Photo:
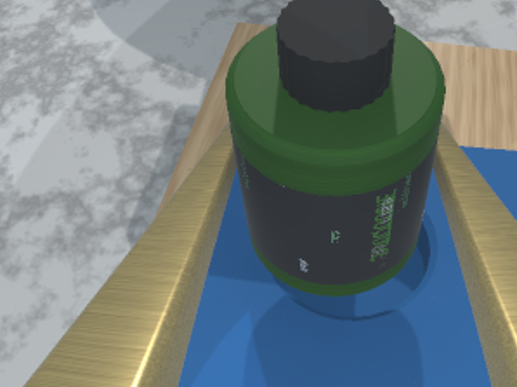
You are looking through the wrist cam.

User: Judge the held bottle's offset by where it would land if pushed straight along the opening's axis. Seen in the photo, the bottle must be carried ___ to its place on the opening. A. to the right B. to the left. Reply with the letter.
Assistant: A
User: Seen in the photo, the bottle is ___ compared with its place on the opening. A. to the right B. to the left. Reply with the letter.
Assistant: B
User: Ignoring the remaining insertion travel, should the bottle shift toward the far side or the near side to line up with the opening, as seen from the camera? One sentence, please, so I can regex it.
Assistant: It should shift toward the far side.
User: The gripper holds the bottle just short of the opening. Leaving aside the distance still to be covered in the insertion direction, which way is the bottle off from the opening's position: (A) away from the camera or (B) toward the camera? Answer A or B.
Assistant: B
